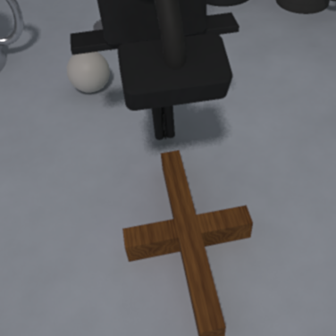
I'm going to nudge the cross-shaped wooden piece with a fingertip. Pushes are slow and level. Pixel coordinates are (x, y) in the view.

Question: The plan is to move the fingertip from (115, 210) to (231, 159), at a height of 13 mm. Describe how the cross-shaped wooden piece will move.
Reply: It slides, and turns clockwise by about 40° (seen from above).
